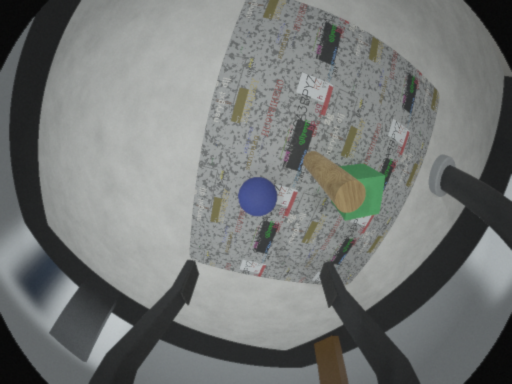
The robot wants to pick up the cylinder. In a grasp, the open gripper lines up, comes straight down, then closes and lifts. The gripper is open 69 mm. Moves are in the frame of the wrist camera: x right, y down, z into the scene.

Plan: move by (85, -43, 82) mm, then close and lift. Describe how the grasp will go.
A finger catches its edge, and pushes it aside.
